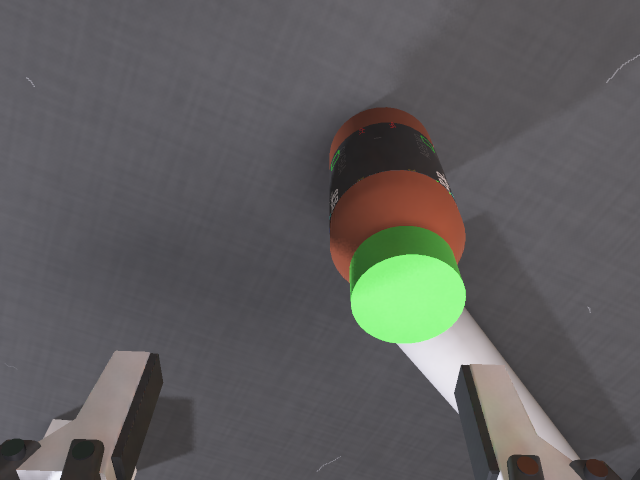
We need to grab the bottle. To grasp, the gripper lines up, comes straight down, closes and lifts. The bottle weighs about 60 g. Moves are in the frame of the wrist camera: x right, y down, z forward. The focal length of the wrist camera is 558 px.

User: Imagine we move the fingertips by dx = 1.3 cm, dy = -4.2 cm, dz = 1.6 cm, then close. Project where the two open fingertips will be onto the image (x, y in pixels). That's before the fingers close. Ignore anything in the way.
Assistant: [219, 215] and [486, 226]

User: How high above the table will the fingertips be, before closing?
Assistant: 4.7 cm

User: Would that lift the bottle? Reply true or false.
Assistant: true

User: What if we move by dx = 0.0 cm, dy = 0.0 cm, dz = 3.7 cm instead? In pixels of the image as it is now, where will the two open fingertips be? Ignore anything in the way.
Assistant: [192, 342] and [430, 351]

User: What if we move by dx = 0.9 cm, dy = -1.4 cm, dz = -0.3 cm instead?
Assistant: [193, 319] and [494, 330]

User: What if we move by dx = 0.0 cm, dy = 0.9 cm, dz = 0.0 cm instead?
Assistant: [161, 400] and [456, 411]

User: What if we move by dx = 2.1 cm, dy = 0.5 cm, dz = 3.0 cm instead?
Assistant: [251, 361] and [498, 370]
